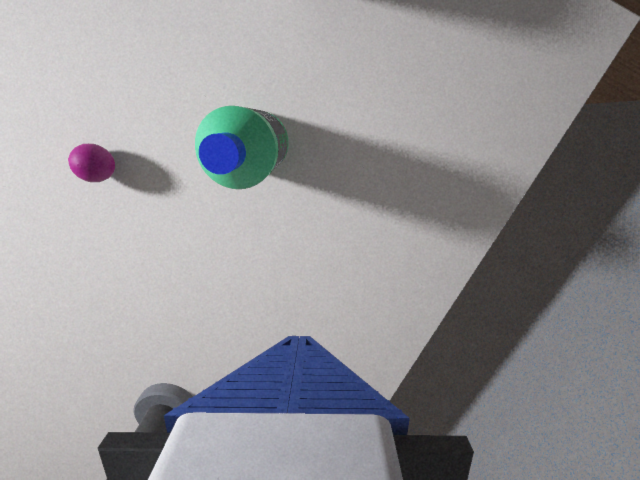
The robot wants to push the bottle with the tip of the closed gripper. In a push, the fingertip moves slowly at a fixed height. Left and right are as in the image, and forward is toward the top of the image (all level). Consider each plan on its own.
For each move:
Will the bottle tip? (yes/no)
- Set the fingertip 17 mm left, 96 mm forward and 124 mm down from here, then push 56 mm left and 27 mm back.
yes
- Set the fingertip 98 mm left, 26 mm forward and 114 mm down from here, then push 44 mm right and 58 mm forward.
yes
